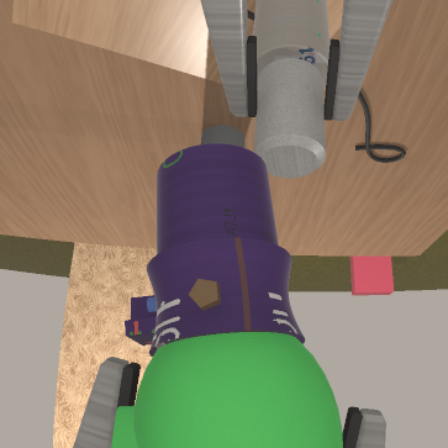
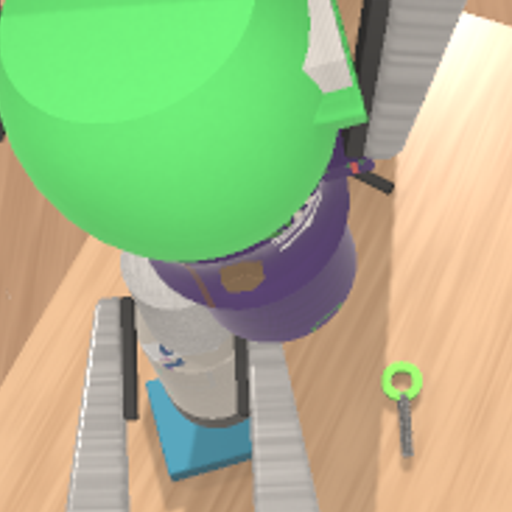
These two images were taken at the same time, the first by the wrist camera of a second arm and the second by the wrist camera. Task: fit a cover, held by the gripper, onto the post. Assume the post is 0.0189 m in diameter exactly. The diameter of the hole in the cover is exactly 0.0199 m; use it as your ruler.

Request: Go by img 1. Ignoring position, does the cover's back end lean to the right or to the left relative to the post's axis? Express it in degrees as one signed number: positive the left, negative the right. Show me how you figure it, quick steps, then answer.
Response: Leading end at (212, 176)
50 mm back along its center line: (232, 393)
If it were straight, that would be at (191, 393)
The difference has a component of 41.0 px to the right
At about 5.23 px/mm, that's 41.0 / 5.23 = 7.8 mm
Its back end leans asin(7.8 / 50) = 9° that way, so its leading end points to the left
Answer: -9
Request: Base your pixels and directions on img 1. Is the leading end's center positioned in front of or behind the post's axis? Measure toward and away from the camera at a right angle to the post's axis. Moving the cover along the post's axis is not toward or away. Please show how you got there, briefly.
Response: Img 1: leading end at (212, 176), post at (289, 162)
Img 2: leading end at (276, 266), post at (171, 254)
Let g be the gap along the axis, d the offset away from img 1's camera, and s the offset to the right in img 1
s ≈ -18.8 mm
In img 1 it looks 3.4 mm out along the axis: 0.82 g + 0.57 d + 0.05 s = 3.4
In img 2 it looks -7.7 mm out along the axis: 0.4 g + 0.85 d + 0.35 s = -7.7
Solving: g = 9.2 mm, d = -5.7 mm
Answer: In front
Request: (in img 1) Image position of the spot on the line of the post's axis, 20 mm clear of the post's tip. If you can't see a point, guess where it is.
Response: (288, 232)
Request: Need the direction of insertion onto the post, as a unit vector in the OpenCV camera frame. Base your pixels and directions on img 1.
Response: [0.01, -0.80, 0.60]
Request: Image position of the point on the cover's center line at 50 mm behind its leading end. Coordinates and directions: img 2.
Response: (190, 119)
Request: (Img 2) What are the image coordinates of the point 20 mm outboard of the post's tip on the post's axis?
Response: (153, 206)
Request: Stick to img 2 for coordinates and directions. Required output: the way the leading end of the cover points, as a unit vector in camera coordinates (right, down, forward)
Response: [0.29, 0.42, 0.86]
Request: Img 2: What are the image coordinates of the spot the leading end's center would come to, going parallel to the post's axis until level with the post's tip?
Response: (279, 286)
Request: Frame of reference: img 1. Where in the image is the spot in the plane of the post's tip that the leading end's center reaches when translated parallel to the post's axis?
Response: (216, 144)
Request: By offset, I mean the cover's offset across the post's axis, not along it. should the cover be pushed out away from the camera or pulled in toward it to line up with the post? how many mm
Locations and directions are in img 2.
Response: pushed out away from the camera, 10.8 mm
